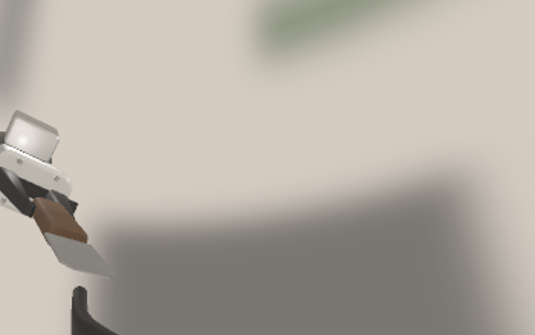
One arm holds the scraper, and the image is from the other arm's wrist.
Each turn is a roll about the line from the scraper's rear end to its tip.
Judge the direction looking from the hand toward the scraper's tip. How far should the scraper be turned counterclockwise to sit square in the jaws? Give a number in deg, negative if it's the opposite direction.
+7
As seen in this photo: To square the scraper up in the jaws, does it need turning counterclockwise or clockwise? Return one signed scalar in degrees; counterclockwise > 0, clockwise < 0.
-7
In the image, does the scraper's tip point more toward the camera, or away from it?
Toward
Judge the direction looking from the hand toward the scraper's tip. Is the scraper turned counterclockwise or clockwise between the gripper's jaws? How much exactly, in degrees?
Clockwise, 7°
